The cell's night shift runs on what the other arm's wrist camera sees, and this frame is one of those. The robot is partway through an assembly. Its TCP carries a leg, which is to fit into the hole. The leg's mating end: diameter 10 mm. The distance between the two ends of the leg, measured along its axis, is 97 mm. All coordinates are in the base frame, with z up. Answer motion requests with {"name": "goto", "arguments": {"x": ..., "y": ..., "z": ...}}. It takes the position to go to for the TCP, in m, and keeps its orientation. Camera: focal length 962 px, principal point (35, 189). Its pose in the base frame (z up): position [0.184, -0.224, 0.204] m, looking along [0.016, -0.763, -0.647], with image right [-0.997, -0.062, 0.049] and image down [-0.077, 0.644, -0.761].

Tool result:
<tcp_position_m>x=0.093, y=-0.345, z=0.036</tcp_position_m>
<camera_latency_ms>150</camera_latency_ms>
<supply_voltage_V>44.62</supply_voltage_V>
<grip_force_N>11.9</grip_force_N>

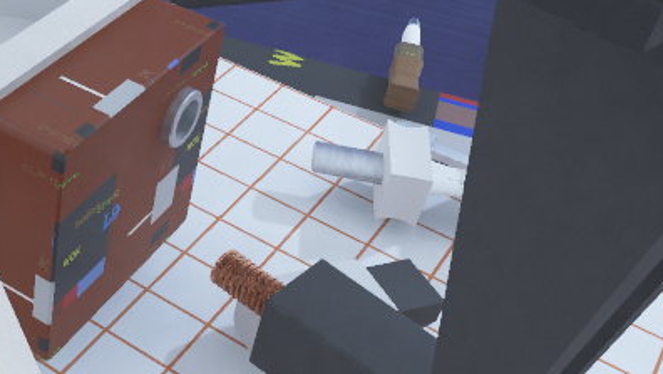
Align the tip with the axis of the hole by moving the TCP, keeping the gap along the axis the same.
{"name": "goto", "arguments": {"x": 0.084, "y": -0.358, "z": 0.060}}

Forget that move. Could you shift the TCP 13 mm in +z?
{"name": "goto", "arguments": {"x": 0.093, "y": -0.345, "z": 0.049}}
